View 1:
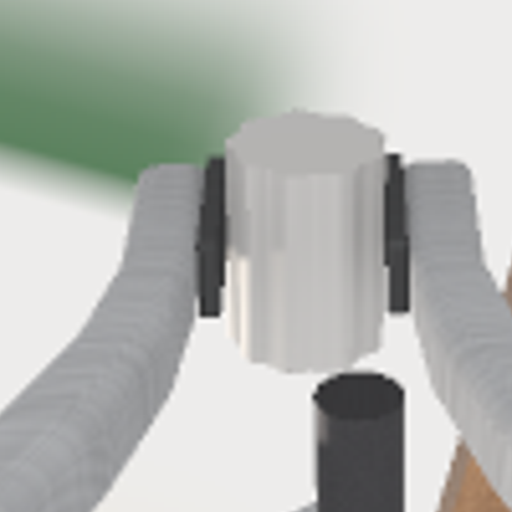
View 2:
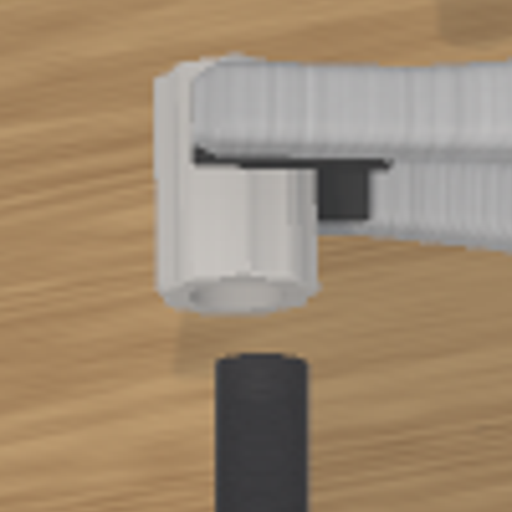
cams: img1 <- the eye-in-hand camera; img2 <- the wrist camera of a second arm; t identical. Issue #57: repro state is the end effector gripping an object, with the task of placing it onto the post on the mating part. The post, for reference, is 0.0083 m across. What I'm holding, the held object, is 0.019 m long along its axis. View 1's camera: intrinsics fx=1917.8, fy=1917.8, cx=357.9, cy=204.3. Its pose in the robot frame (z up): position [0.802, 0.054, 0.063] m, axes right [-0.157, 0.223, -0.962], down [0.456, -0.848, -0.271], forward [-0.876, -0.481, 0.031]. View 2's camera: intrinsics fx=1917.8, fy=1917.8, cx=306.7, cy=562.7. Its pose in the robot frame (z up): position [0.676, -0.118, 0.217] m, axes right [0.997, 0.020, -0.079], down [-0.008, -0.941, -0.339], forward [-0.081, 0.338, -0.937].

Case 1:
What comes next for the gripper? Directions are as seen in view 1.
Move the object 4.6 mm right and 2.4 mm toward the camera. Then guide it straight on.
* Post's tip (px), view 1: (359, 395)
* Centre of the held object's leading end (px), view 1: (306, 336)
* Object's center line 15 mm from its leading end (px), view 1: (306, 185)
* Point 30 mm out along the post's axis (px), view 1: (354, 90)
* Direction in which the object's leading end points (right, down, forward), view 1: [-0.01, 0.90, 0.43]
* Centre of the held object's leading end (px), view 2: (238, 296)
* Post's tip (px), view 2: (262, 363)
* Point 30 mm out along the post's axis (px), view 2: (262, 37)
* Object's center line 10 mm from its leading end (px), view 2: (235, 185)
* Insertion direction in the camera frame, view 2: [0.00, 0.99, -0.10]
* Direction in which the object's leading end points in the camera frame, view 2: [0.03, 0.99, -0.13]
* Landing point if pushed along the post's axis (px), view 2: (238, 351)
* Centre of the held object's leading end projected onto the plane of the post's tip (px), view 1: (307, 382)
